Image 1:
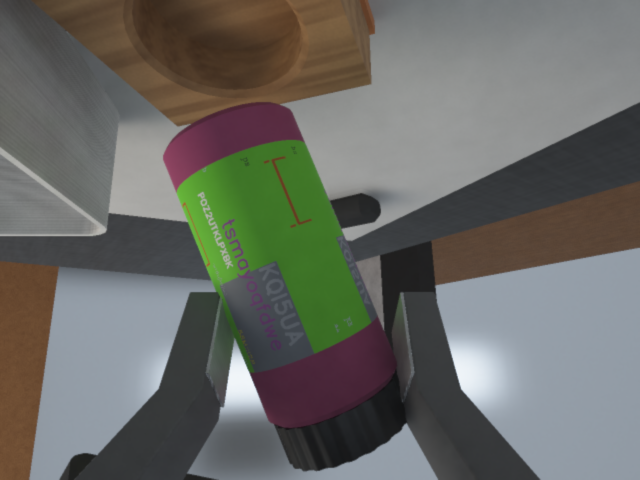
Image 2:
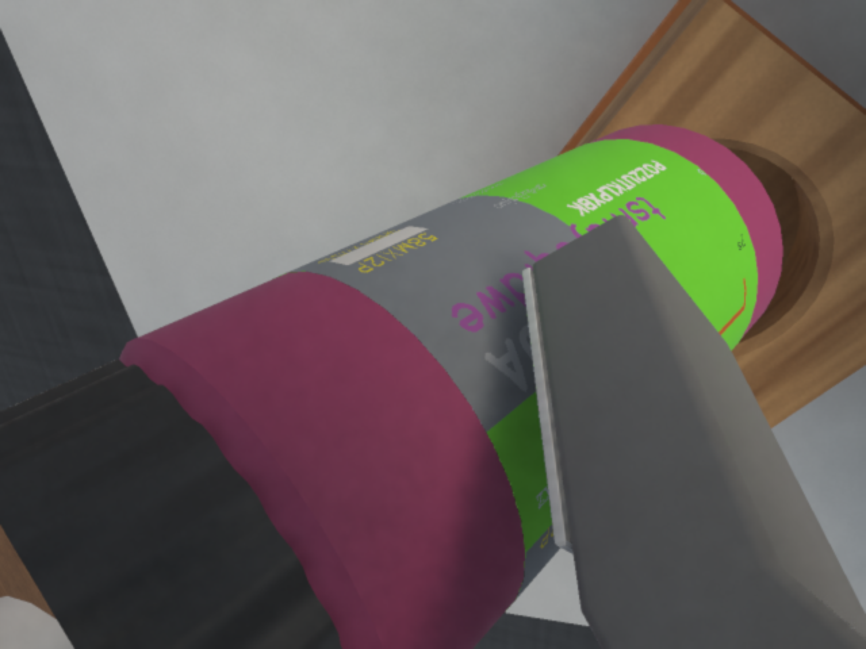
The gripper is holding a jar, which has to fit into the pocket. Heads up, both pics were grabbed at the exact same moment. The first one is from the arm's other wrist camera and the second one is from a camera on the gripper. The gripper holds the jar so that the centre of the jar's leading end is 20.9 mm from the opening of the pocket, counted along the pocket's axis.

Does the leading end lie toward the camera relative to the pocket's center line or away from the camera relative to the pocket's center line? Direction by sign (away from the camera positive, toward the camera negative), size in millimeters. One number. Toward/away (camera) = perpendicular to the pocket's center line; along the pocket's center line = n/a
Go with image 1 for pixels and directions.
15.2
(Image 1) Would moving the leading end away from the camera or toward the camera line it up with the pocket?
toward
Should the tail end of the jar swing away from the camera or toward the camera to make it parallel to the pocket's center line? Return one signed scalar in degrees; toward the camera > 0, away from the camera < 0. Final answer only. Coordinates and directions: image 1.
9.7
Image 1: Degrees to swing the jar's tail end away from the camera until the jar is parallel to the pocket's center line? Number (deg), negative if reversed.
-9.7
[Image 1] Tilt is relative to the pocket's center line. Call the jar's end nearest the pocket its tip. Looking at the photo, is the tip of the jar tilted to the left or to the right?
To the left.
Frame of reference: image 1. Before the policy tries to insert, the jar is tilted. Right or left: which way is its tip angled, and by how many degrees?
Left, 26.1 degrees
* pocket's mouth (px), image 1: (219, 42)
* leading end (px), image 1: (227, 133)
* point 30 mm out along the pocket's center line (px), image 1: (211, 130)
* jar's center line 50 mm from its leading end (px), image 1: (288, 281)
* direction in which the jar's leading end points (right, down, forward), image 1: [-0.39, -0.92, 0.04]
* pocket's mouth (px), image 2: (692, 262)
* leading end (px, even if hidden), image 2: (656, 243)
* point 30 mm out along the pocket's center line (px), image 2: (708, 334)
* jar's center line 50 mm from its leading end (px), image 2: (479, 371)
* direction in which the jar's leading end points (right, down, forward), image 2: [0.68, -0.41, 0.61]
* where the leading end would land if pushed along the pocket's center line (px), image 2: (652, 204)
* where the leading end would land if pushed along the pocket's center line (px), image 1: (232, 78)
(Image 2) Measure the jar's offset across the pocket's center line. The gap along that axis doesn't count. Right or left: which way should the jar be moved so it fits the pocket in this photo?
right
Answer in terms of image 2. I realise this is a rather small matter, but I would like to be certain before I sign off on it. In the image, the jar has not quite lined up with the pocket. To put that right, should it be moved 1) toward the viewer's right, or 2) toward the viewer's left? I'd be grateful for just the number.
1
